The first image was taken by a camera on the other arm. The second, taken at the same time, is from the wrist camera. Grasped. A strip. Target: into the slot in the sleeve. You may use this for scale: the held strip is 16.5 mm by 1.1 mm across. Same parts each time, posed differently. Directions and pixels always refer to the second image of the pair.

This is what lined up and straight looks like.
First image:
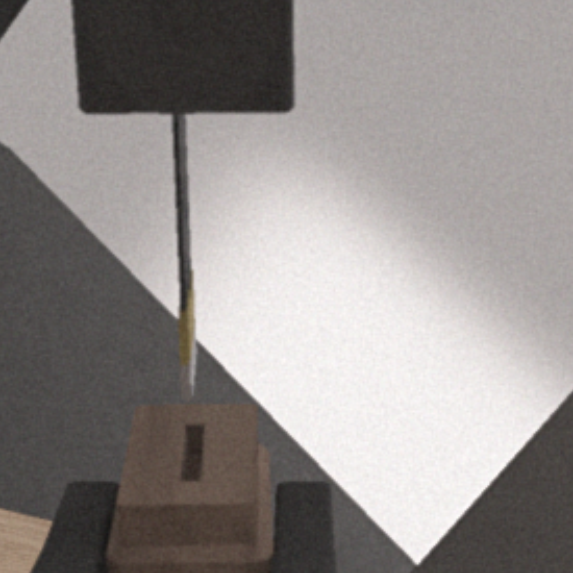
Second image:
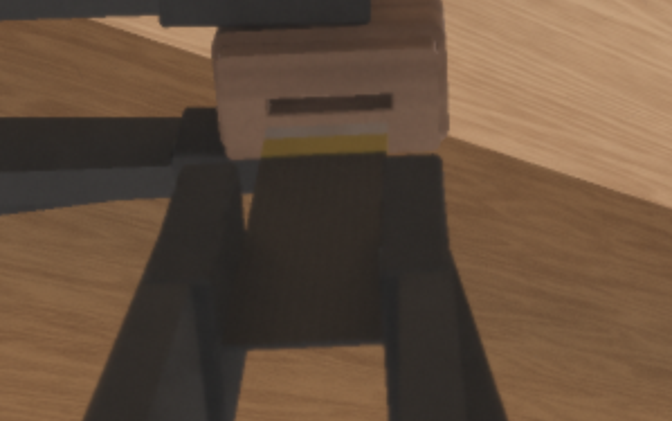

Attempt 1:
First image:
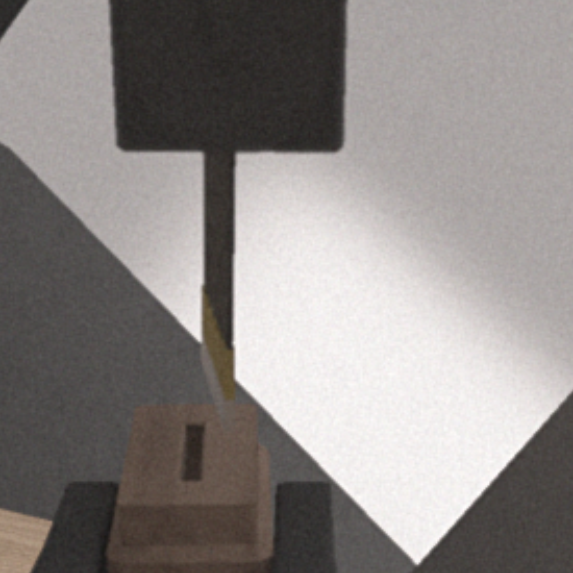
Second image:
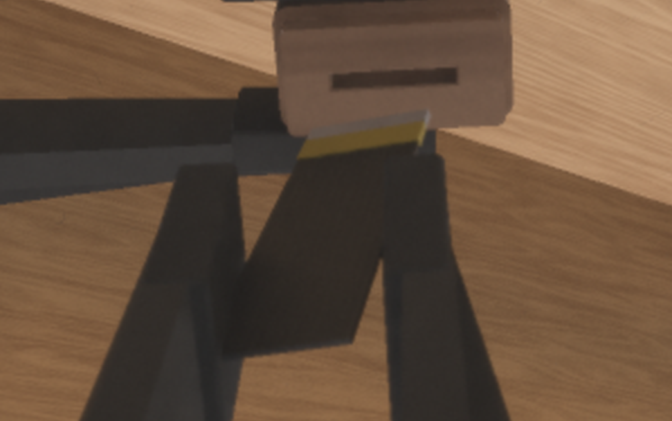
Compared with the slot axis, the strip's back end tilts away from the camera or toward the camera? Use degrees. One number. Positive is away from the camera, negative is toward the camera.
3
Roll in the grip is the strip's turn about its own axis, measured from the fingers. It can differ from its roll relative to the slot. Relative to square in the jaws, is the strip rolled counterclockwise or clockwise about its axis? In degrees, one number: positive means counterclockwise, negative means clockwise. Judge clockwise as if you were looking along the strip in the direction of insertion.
11
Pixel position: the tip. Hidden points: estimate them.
(370, 122)
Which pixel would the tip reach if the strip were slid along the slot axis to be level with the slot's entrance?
(371, 102)
